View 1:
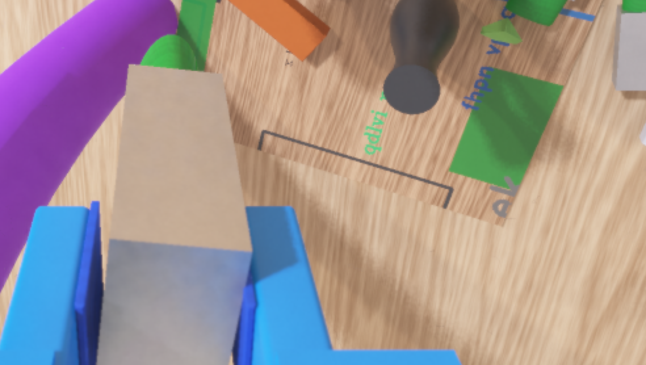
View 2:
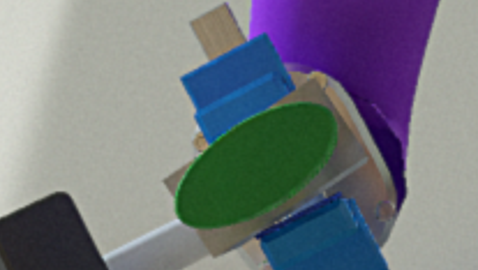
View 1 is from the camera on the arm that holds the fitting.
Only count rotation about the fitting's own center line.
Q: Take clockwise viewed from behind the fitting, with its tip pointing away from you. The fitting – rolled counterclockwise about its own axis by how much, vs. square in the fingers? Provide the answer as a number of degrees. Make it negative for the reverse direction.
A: -7
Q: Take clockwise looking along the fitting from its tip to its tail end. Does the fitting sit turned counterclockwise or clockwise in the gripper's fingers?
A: counterclockwise
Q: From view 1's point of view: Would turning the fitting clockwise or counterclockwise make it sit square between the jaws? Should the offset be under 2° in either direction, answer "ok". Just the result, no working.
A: counterclockwise
